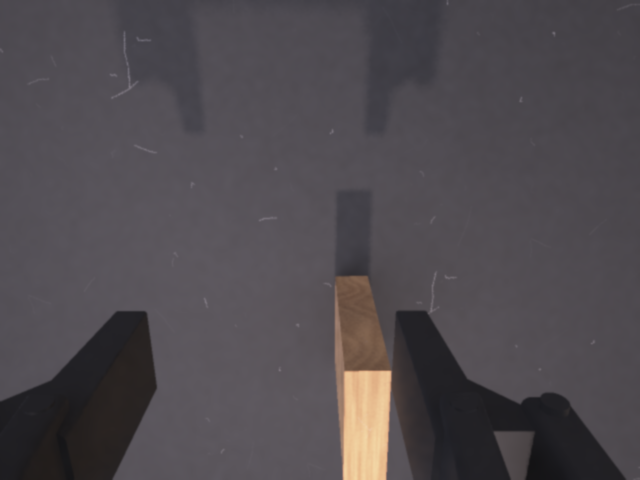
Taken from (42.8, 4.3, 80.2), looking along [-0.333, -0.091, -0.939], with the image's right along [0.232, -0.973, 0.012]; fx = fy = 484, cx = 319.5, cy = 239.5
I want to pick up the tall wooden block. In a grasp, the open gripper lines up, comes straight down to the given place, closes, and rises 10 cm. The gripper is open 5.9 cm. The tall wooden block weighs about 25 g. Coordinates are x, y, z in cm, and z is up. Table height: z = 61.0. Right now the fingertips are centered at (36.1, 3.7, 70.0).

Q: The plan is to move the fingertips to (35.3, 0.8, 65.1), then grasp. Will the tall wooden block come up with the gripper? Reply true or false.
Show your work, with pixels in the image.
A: Open fingertips: (277, 308) and (445, 308)
Their height above the table: 4.1 cm
Way in: clear.
The fingers overlap it by 2.8 cm from their tips.
Width at the pads: 1.3 cm
Once gripped, the pads press on it head-on.
Weight: about 25 g
Center of mass: (357, 365), 2.1 cm horizontally from the middle of where it's gripped
The pads can hold that.
Answer: true

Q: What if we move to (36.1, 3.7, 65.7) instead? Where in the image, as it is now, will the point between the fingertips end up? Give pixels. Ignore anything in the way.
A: (283, 278)

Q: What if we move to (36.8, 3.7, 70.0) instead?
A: (279, 326)

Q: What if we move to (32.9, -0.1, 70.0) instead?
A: (385, 476)

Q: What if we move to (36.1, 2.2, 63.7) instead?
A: (327, 264)

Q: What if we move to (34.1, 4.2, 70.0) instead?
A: (238, 412)

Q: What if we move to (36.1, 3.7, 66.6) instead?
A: (281, 290)

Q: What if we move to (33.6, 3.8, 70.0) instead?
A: (250, 431)
